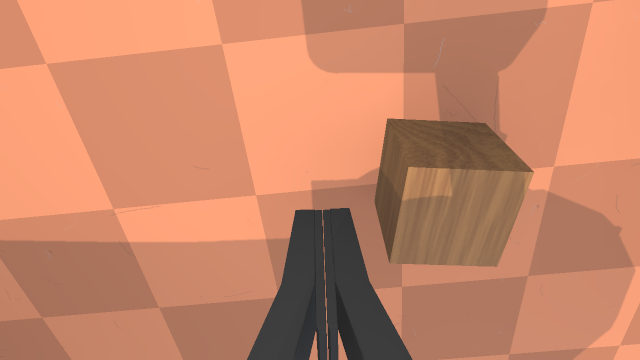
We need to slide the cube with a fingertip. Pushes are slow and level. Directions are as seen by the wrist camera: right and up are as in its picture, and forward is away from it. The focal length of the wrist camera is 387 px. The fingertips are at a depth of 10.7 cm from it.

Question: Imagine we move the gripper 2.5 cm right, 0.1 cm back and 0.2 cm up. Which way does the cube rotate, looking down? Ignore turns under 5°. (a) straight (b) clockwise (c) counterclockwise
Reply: c
